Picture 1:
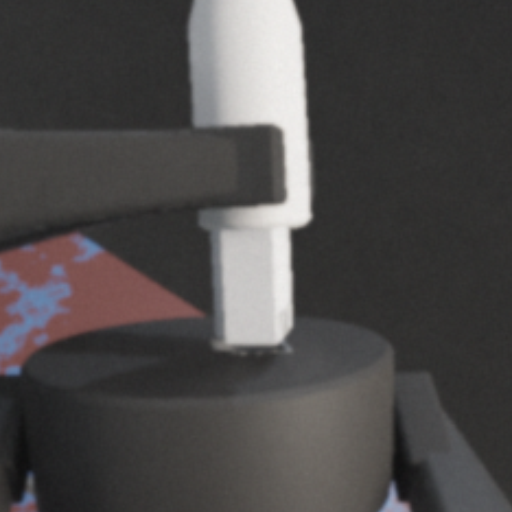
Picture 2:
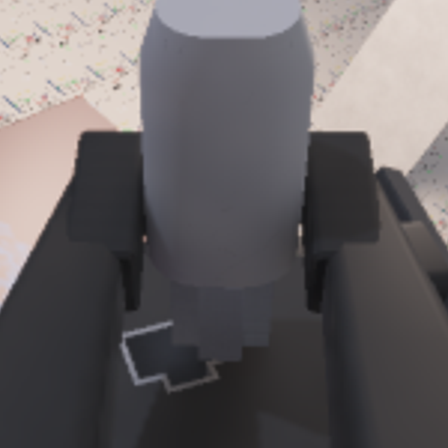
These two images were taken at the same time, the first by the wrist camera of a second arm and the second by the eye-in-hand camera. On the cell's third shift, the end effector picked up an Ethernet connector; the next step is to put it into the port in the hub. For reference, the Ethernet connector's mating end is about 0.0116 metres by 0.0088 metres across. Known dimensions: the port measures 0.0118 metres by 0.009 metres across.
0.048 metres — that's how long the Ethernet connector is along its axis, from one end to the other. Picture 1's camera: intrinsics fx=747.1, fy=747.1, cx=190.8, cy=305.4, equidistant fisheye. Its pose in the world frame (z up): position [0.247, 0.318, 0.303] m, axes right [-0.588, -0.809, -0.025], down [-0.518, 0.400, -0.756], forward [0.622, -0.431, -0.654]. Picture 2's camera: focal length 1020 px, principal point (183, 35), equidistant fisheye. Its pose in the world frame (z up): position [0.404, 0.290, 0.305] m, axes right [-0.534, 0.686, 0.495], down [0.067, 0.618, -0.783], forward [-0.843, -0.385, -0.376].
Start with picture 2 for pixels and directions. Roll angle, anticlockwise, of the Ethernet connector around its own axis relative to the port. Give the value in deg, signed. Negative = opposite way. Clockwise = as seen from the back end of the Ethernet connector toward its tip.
-20

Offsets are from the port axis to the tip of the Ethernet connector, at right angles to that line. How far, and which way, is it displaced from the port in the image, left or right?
5.3 mm right

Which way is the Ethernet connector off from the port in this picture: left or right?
right

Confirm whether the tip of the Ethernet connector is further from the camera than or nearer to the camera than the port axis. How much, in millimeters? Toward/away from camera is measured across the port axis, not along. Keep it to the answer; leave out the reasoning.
further, 1.7 mm

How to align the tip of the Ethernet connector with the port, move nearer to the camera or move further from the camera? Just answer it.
nearer

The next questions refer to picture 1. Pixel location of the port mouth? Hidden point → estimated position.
(255, 342)

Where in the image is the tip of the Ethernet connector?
(260, 336)

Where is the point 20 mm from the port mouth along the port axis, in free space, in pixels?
(249, 202)

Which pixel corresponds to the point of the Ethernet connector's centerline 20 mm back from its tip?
(254, 187)

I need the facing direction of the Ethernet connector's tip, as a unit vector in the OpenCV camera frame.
[0.05, 0.99, 0.16]

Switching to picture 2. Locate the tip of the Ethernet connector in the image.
(220, 326)

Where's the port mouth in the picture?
(177, 346)

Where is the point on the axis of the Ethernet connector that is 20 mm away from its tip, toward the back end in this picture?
(223, 213)

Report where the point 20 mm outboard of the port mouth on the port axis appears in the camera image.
(174, 237)

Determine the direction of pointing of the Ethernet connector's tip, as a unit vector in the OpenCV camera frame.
[0.01, 0.81, 0.58]

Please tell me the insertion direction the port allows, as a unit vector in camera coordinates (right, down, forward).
[0.01, 0.81, 0.58]

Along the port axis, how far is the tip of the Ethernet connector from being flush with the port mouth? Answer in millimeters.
2.1 mm

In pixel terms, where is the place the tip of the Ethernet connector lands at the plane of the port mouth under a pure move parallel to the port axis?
(220, 336)

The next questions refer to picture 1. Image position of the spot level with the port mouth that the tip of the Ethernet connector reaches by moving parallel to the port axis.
(260, 351)

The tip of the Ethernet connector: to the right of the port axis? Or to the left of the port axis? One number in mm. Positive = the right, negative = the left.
0.7

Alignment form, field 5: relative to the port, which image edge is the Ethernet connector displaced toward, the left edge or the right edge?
Right edge
